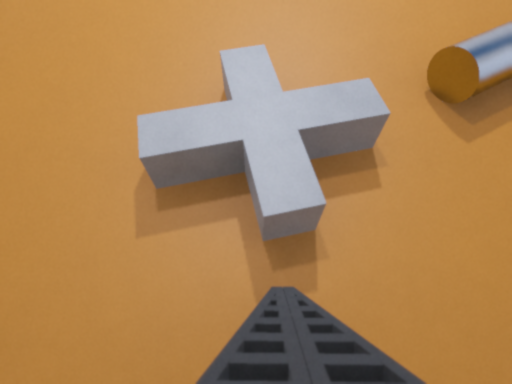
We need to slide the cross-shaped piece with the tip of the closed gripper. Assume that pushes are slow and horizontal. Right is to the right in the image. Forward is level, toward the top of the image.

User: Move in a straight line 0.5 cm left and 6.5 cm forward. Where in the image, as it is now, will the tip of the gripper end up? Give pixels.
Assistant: [267, 165]

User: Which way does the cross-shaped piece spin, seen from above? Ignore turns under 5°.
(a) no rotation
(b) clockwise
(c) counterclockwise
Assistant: a

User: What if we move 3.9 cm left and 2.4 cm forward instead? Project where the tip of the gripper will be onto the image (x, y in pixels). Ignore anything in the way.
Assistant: [193, 239]

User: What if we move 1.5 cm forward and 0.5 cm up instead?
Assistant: [281, 255]

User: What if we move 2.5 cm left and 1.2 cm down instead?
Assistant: [223, 300]
